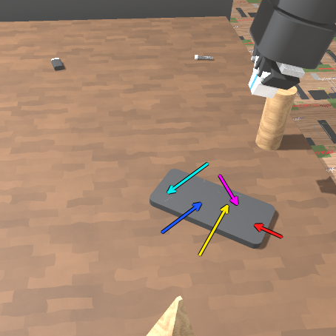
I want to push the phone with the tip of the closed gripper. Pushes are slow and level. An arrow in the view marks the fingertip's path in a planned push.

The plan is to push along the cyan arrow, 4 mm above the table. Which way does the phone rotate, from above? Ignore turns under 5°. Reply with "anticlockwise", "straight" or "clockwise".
anticlockwise
